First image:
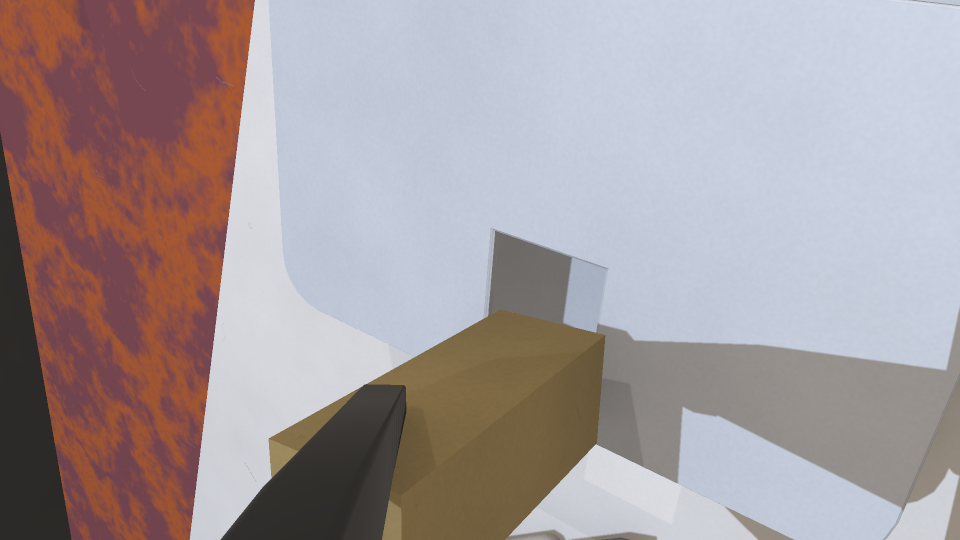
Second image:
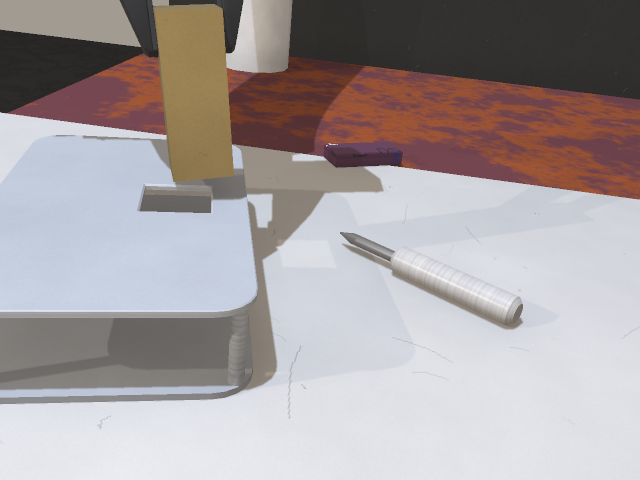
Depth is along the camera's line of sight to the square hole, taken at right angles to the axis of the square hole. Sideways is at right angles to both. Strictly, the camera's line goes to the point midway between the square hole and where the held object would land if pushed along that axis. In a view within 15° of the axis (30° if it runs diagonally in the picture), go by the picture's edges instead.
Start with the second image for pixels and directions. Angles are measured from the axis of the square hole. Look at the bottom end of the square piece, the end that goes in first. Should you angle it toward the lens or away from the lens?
away

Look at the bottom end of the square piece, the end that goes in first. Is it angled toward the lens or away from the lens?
toward

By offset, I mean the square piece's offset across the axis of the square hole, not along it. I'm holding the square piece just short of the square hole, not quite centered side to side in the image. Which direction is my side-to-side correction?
Leftward.

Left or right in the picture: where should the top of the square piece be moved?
Right

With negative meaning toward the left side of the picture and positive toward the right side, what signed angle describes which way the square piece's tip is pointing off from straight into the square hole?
+6°

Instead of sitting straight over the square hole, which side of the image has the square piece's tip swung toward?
Right

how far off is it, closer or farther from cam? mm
farther, 7.8 mm

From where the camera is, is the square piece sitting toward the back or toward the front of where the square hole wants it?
back
